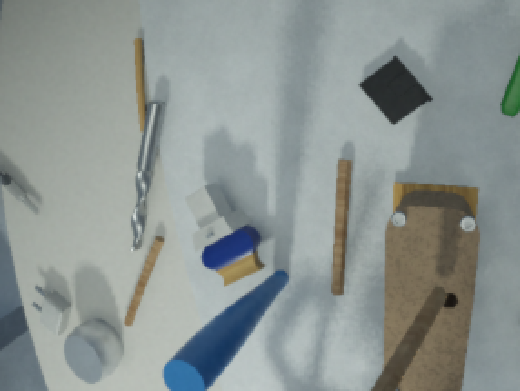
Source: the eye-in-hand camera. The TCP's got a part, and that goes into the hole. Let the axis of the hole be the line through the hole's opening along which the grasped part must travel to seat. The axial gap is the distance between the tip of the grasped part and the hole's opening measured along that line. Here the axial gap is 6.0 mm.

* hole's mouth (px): x=449, y=300
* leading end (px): x=439, y=294
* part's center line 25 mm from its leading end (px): x=420, y=327
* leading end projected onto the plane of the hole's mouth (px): x=439, y=289
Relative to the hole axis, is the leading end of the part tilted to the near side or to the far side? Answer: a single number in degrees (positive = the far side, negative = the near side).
-10
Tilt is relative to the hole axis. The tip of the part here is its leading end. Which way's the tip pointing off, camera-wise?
Toward the camera.
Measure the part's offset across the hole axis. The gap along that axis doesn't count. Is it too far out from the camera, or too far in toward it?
Too far in toward the camera, 5.3 mm.
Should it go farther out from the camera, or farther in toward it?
Farther out from the camera, 5.3 mm.
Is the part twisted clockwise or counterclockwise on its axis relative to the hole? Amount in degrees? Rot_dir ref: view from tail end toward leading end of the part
12° counterclockwise
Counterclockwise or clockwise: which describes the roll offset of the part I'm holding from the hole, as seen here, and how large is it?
Counterclockwise, 12°.
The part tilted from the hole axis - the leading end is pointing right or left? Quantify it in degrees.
16° right
